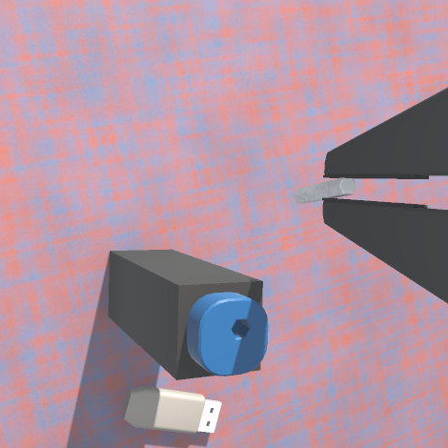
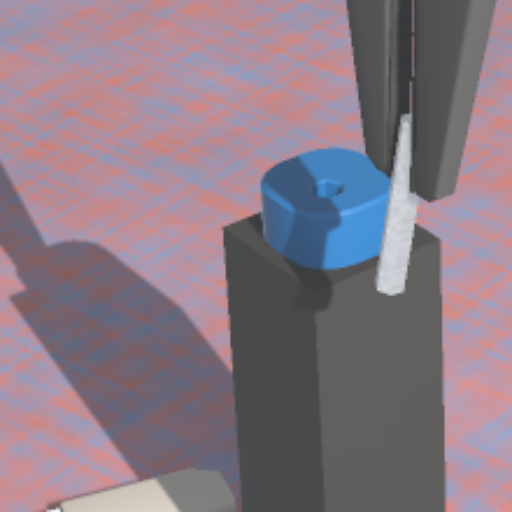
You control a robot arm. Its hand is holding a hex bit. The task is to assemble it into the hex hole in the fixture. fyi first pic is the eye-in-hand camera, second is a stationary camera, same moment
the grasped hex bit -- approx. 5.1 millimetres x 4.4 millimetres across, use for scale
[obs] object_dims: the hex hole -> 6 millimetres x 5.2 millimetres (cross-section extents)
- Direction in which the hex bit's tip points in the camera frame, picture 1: [-0.34, 0.07, 0.94]

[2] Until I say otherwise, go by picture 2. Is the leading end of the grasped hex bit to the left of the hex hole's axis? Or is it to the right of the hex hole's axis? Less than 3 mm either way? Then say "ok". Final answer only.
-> Right

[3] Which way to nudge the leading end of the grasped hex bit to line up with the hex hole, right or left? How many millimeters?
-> 9.9 mm left
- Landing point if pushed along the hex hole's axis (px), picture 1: (292, 195)
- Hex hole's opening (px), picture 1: (241, 329)
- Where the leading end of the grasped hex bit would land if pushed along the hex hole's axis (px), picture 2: (390, 313)

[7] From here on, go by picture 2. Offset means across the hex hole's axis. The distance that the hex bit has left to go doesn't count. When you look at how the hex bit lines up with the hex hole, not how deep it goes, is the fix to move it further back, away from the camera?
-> Yes

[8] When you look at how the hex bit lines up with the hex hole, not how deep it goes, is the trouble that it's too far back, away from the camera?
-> No
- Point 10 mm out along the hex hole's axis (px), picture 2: (325, 139)

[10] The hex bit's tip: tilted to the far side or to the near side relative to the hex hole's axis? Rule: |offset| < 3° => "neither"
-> neither

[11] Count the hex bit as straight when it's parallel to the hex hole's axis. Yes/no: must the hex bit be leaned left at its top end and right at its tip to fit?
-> yes

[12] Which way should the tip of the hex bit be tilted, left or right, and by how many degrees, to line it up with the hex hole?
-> Right, 9 degrees
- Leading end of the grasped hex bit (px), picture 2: (389, 288)
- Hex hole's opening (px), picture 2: (327, 188)
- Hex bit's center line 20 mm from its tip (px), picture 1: (328, 190)
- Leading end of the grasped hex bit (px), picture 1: (300, 196)
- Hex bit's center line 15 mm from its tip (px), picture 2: (401, 210)
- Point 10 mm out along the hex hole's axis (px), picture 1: (255, 336)

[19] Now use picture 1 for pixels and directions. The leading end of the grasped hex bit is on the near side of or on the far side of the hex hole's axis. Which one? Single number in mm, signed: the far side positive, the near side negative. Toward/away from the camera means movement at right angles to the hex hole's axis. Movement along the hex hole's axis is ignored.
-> +4.6

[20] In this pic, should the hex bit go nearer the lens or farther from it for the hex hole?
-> Nearer
